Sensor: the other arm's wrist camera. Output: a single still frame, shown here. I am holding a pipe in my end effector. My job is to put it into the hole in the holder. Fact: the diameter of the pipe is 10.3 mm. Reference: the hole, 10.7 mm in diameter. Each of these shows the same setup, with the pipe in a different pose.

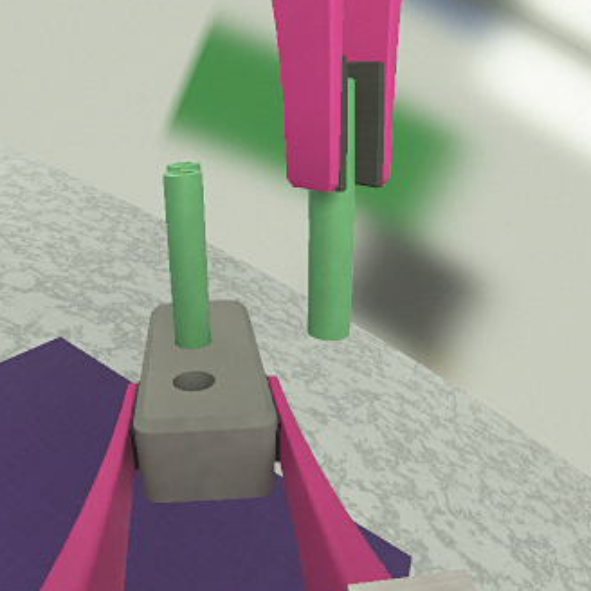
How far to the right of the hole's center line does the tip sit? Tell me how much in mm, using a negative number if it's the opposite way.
33.0

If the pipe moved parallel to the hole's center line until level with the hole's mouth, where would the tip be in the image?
[325, 377]

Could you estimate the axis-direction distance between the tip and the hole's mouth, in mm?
12.4 mm

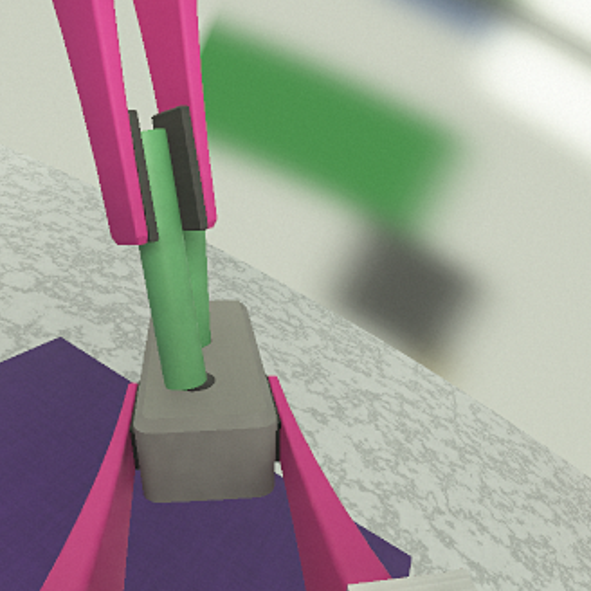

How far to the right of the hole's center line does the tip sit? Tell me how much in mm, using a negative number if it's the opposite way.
-2.1

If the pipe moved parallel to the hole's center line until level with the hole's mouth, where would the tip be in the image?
[186, 389]

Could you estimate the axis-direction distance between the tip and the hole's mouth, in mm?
2.2 mm

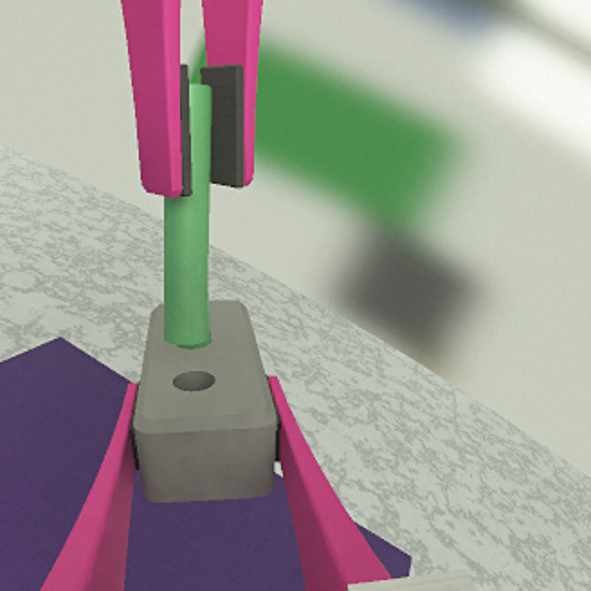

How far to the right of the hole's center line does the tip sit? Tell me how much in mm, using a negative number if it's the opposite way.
-1.5

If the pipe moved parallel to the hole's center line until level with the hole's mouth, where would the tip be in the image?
[188, 381]

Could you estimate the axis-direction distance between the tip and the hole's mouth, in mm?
11.8 mm

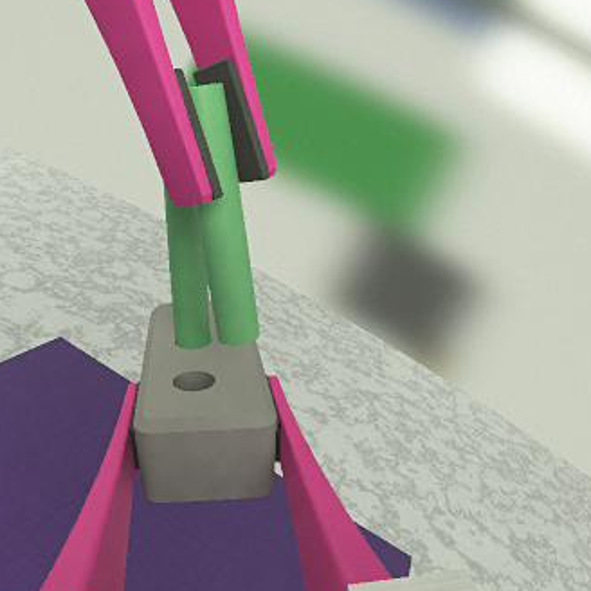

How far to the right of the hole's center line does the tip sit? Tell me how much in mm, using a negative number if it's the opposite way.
11.4

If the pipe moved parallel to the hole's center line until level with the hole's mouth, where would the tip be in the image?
[239, 377]

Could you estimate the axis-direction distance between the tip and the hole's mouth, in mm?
11.3 mm

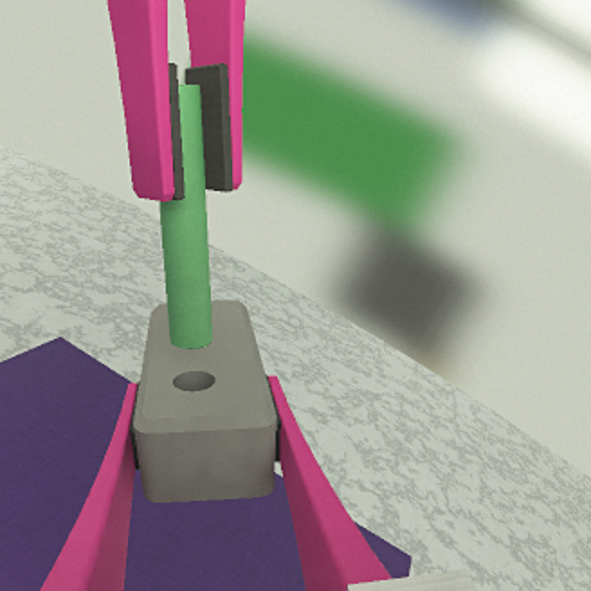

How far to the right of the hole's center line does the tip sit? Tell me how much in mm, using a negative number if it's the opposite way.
0.0

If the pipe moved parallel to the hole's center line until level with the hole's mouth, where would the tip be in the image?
[194, 380]

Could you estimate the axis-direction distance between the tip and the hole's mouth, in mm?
11.3 mm

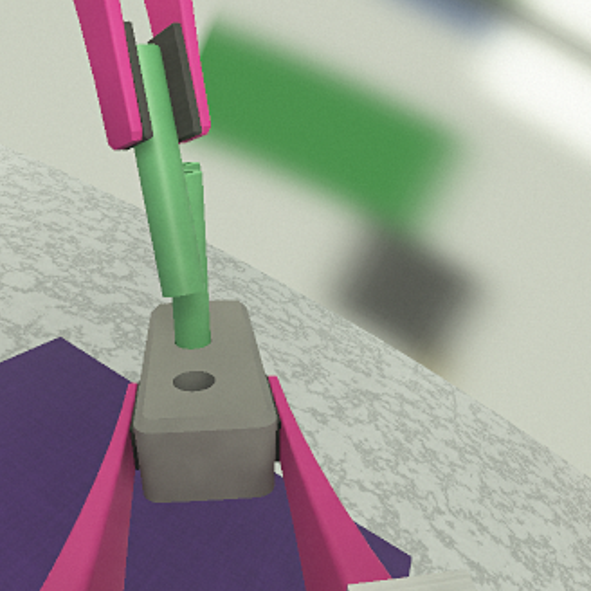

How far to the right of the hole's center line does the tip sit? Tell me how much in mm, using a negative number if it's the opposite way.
-1.0

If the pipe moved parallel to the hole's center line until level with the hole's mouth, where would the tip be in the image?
[190, 378]

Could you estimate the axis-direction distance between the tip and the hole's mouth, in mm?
22.9 mm

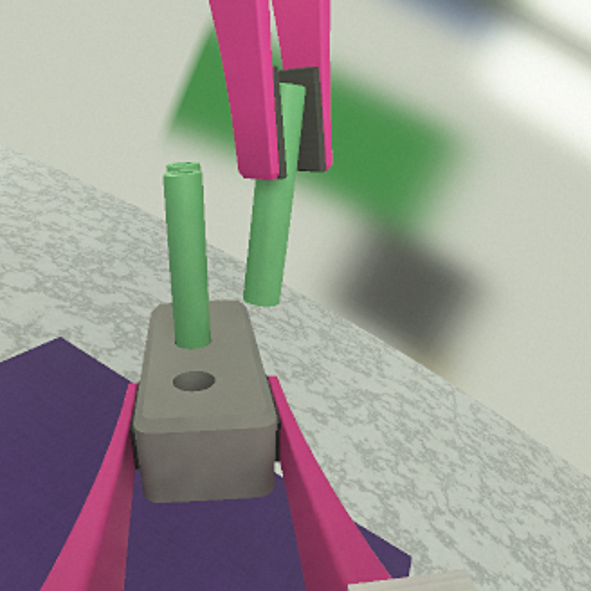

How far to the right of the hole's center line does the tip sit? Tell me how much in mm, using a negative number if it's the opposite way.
18.3

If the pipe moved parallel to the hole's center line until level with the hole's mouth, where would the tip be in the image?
[261, 340]

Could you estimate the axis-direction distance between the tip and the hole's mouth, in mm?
12.4 mm

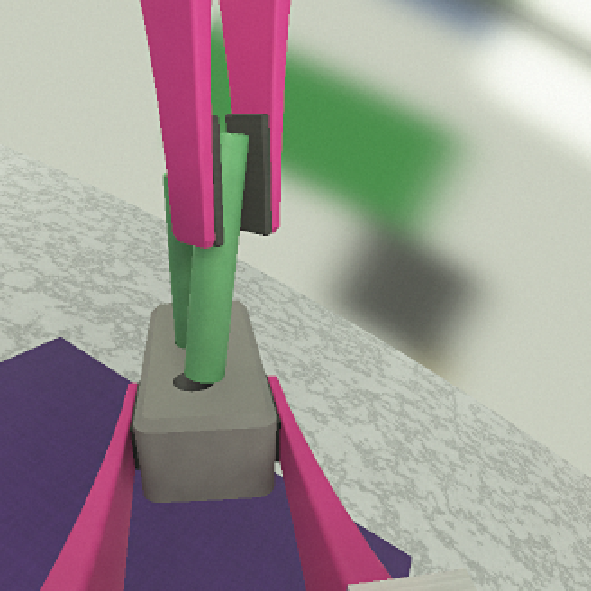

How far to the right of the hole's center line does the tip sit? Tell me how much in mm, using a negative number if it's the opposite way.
2.7

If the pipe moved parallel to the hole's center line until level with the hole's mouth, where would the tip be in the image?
[204, 376]

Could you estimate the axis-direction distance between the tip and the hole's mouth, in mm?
0.8 mm
